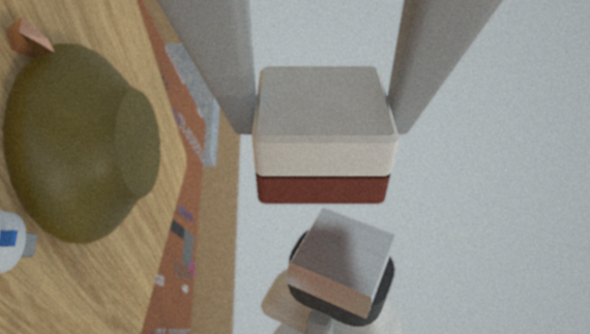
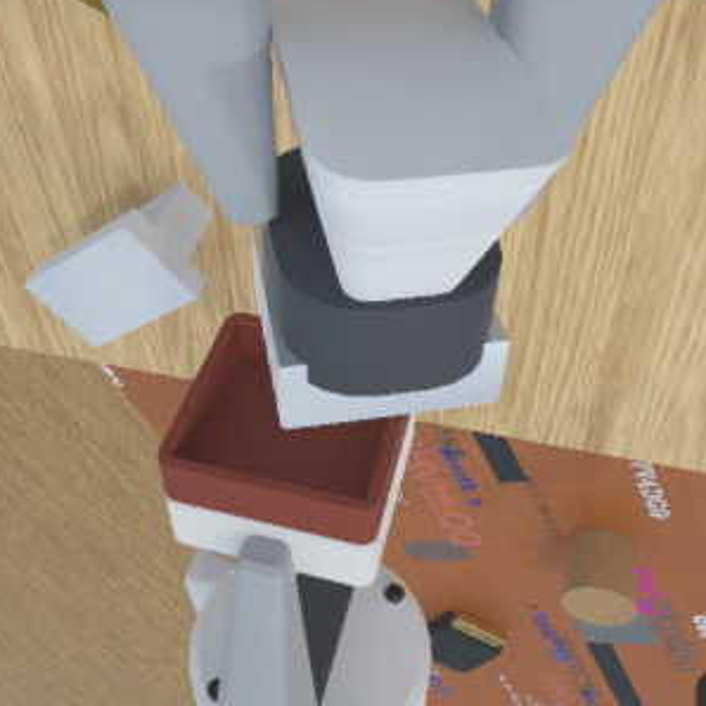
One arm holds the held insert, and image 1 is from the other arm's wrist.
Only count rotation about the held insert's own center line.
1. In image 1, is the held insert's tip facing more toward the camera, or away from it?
toward
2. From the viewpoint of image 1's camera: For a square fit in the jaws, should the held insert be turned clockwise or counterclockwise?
counterclockwise
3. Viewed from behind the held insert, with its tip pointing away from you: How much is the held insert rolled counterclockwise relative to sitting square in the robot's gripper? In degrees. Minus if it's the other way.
9
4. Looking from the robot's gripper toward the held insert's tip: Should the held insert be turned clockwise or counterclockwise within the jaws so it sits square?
clockwise
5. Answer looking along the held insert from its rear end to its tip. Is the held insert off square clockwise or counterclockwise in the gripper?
counterclockwise
